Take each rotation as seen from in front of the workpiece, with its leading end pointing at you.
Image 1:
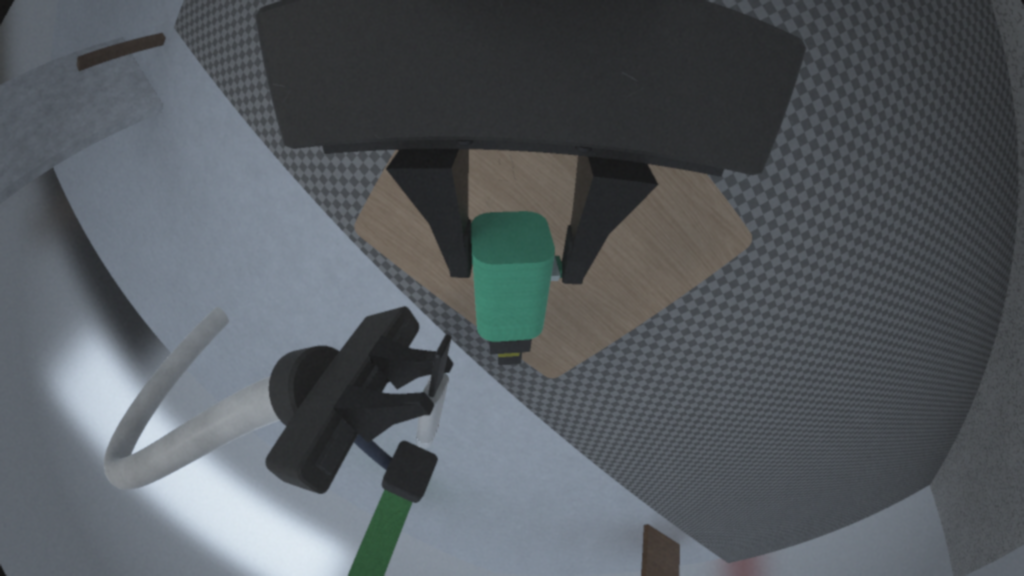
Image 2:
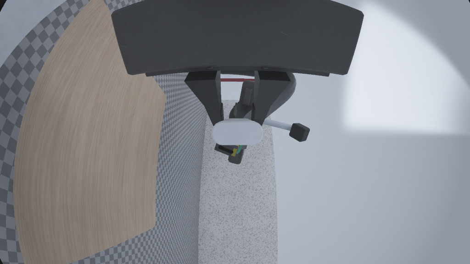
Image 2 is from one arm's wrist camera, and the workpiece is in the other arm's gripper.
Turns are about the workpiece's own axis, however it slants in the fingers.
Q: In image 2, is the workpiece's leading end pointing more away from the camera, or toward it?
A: Toward
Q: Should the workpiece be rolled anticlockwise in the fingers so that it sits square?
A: Yes
